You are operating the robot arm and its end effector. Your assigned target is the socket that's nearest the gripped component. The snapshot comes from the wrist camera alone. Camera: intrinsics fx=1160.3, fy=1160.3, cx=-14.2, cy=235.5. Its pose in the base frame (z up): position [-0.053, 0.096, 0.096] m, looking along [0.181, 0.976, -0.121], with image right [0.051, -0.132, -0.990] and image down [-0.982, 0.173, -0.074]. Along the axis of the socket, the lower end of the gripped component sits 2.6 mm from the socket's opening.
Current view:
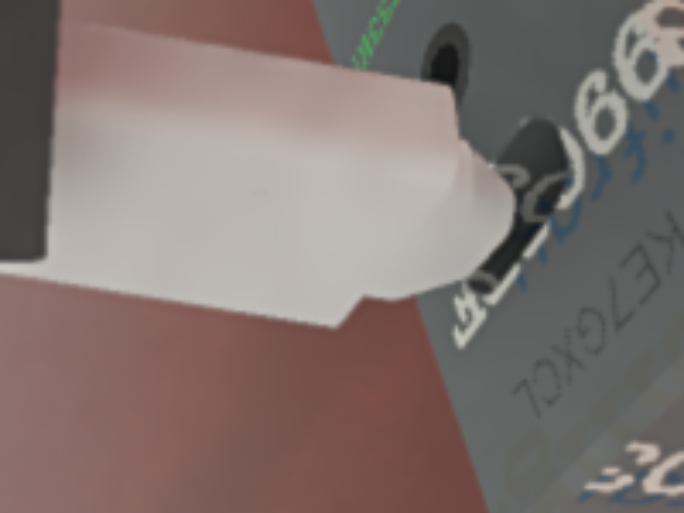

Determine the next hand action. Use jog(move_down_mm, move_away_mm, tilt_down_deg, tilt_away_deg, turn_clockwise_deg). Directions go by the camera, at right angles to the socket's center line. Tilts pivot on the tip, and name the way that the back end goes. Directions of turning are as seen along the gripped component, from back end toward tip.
jog(-1.6, 1.9, 5, -5, -10)

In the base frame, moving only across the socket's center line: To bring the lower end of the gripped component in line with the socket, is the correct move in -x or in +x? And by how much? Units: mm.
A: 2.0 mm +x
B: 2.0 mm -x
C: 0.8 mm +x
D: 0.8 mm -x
A

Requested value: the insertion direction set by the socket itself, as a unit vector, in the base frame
[0.00, 0.00, -1.00]

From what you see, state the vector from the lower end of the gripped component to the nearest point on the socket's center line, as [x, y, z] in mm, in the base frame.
[2.0, 1.5, 0.0]

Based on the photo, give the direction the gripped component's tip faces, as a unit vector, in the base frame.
[-0.10, -0.06, -0.99]
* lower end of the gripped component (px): (481, 231)
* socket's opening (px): (504, 209)
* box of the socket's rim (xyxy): [453, 117, 565, 295]
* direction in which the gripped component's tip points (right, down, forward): [0.99, 0.16, 0.04]
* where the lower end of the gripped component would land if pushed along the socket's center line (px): (518, 234)
